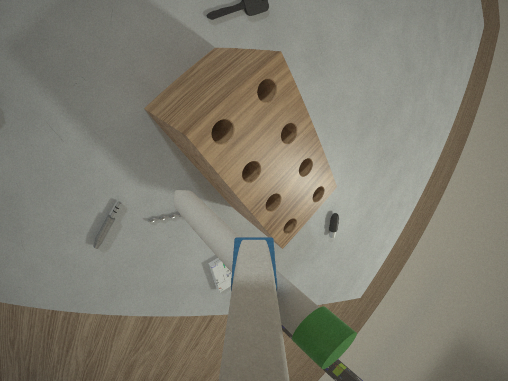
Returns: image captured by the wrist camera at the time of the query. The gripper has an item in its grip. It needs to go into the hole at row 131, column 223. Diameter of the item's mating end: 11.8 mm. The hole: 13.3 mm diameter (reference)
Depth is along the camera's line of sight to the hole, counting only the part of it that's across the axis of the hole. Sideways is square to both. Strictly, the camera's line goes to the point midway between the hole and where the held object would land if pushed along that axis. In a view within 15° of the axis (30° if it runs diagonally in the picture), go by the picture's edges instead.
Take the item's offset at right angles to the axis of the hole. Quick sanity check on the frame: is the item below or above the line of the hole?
Below
